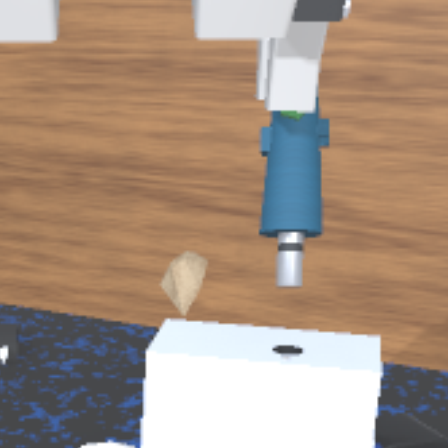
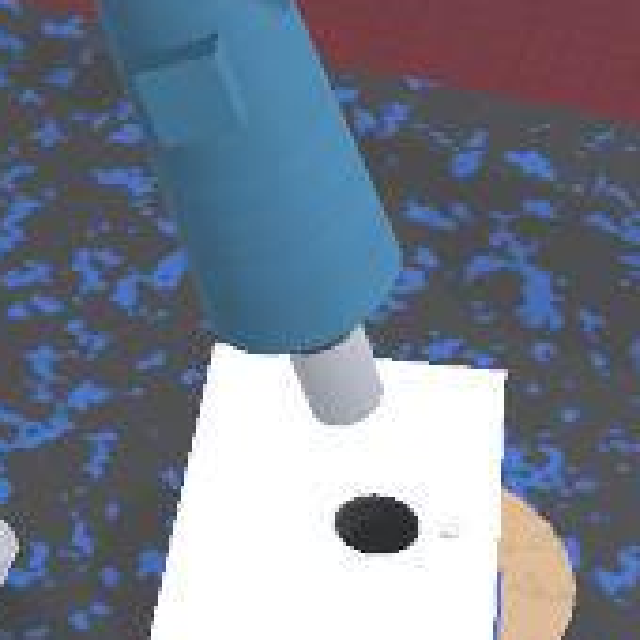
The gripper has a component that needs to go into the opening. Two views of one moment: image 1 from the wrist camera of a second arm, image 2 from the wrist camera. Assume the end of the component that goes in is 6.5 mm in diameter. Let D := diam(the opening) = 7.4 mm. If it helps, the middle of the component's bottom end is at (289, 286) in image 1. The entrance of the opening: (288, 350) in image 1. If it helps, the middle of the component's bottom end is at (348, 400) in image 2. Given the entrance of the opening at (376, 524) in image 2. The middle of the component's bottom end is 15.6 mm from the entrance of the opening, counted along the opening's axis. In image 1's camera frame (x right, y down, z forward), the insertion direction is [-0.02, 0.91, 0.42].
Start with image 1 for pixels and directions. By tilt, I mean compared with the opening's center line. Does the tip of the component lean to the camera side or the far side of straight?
It leans to the camera side, by 20°.
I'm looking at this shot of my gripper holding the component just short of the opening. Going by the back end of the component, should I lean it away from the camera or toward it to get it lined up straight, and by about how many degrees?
Toward the camera, 20°
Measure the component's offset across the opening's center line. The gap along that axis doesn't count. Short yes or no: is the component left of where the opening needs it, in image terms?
Yes
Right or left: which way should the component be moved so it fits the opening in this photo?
right
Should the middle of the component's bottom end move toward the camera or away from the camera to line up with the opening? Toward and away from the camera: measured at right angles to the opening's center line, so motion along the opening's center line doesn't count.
toward
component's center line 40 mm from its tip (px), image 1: (294, 125)
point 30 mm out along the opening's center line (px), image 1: (298, 233)
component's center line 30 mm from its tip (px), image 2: (232, 104)
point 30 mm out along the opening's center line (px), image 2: (411, 253)
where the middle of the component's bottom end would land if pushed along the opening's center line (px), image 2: (335, 530)
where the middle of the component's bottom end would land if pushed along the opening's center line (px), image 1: (283, 345)
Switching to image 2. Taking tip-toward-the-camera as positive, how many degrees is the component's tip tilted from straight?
-4 degrees
